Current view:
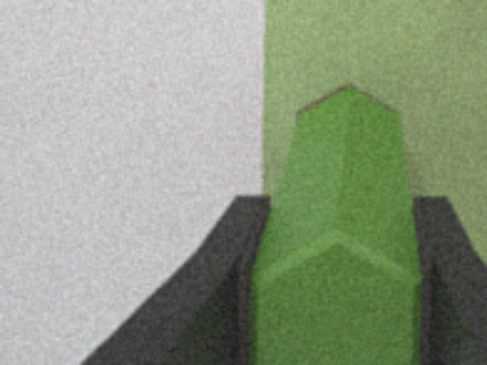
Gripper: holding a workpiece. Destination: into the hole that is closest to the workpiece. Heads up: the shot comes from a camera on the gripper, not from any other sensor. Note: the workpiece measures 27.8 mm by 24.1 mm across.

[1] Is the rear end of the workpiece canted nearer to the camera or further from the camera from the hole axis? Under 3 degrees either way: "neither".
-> neither

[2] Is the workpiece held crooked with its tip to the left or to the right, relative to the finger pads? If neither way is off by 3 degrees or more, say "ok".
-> ok

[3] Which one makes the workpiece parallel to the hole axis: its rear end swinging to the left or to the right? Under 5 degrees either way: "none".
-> none

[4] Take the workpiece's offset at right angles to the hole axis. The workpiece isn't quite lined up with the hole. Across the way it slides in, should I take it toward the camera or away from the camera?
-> away
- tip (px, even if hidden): [349, 141]
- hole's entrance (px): [347, 142]
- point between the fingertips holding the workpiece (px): [341, 252]
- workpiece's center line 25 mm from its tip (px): [345, 188]
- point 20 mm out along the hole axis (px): [344, 175]
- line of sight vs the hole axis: 21.1 degrees
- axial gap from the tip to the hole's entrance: 9 mm
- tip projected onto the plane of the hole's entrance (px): [350, 128]
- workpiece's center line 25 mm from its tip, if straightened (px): [345, 188]
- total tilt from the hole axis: 0.1 degrees
